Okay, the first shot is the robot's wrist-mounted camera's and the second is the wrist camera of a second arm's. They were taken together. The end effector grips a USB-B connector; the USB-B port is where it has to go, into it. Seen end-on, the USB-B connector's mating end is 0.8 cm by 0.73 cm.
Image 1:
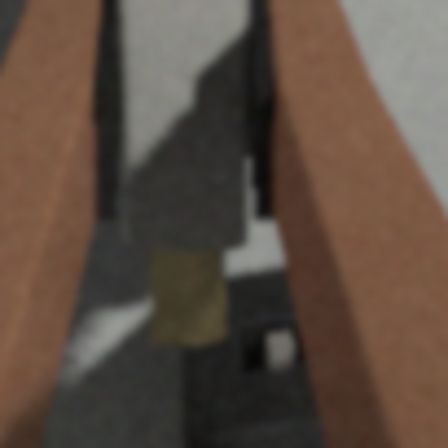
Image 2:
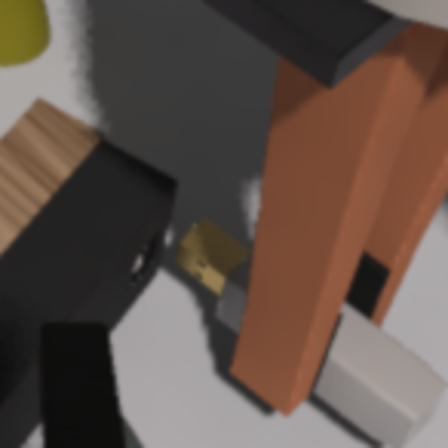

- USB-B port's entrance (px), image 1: (279, 344)
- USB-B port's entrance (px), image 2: (142, 261)

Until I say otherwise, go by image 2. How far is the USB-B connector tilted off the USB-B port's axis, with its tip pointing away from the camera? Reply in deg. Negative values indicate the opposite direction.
6
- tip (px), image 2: (188, 240)
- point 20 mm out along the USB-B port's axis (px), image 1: (245, 168)
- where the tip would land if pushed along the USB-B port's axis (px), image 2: (166, 228)
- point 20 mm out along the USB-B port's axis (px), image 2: (236, 315)
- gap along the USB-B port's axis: 5 mm
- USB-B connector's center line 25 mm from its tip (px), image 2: (294, 321)
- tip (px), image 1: (189, 325)
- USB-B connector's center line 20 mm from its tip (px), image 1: (186, 143)
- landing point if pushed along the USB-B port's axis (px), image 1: (198, 366)
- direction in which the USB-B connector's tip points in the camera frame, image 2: [-0.71, -0.57, 0.40]

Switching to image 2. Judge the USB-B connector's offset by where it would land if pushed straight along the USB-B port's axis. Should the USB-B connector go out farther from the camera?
No

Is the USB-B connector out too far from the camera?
Yes
